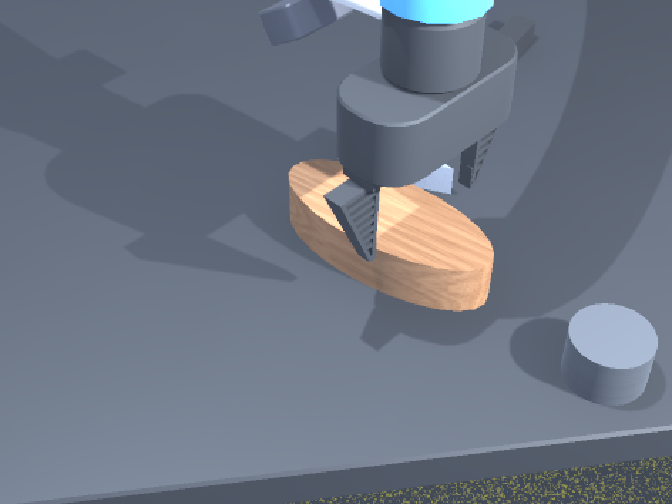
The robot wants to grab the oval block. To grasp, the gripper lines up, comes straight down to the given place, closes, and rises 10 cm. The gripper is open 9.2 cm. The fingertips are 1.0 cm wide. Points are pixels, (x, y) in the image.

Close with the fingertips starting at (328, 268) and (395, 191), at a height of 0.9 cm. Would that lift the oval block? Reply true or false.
true
